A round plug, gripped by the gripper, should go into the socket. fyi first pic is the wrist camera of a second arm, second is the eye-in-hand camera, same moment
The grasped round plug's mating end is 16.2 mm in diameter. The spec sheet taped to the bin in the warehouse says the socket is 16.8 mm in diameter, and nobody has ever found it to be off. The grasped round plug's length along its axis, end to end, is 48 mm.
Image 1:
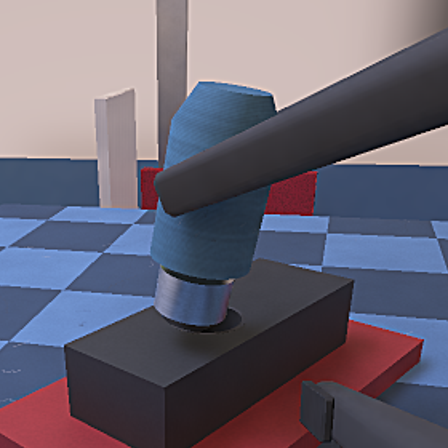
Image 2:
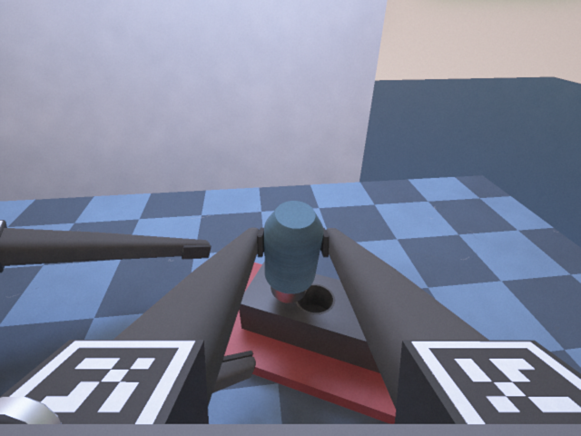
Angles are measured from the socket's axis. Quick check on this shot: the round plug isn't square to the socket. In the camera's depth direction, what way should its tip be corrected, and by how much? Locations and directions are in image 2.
Toward the camera, 10°
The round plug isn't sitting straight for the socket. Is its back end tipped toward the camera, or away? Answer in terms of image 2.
Toward
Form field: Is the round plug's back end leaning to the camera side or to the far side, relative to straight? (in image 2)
The back end leans 10° to the camera side.
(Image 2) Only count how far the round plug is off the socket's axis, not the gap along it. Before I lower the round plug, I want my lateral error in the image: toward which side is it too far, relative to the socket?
The left.
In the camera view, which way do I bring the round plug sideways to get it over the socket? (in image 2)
To the right
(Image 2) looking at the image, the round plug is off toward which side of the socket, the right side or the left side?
the left side
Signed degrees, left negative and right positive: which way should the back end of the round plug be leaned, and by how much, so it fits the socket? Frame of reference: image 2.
-3°
